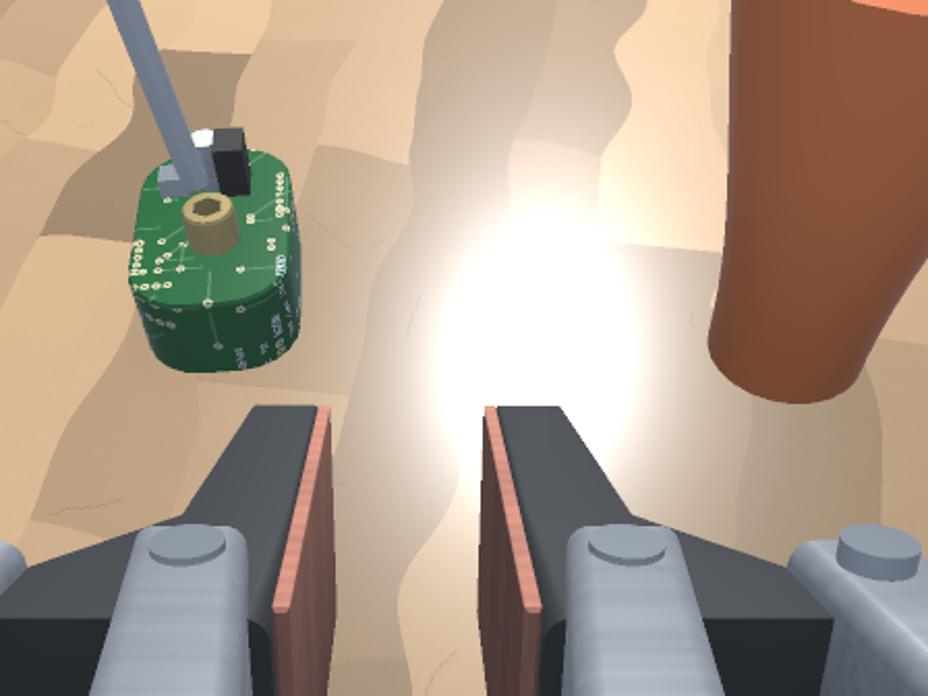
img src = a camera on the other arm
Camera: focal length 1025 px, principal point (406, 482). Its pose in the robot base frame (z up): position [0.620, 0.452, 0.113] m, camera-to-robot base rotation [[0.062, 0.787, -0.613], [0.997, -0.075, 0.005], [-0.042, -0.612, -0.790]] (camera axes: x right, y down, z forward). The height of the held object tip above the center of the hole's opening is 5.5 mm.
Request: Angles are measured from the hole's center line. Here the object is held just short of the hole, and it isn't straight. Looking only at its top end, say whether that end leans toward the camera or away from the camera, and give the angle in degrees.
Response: Away from the camera, 4.3°
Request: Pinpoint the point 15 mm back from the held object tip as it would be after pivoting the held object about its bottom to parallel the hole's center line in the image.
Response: (172, 88)
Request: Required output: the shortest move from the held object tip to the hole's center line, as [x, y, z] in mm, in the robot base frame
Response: [-2.4, 0.3, 0.0]
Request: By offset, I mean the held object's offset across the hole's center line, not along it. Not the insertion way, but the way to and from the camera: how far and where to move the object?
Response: 2.3 mm farther from the camera
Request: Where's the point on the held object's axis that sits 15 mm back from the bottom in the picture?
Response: (157, 87)
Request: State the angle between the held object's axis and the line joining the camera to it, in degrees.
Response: 59.9
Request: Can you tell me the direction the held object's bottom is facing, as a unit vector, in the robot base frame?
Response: [0.05, 0.14, -0.99]
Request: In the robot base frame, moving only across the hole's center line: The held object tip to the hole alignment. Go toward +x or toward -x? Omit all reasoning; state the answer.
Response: -x
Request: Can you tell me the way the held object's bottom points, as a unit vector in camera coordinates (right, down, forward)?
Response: [0.18, 0.63, 0.75]
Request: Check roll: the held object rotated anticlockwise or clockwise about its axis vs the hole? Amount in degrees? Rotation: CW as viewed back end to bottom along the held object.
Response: Unclear from this view: somewhere between 6.0° clockwise and 23.0° anticlockwise. A closer look or another angle would help.
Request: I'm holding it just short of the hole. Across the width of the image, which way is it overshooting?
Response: To the left.
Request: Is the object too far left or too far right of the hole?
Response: left
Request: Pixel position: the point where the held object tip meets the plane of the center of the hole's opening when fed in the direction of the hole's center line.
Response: (204, 217)
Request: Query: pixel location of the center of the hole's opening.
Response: (206, 207)
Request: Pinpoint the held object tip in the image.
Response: (196, 185)
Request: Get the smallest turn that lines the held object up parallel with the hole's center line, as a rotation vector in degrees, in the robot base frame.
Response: [-8, 3, 0]
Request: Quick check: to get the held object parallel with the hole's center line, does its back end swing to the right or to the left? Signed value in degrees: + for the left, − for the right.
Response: -7.2
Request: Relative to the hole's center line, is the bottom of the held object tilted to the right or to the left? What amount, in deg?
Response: 7.2° right
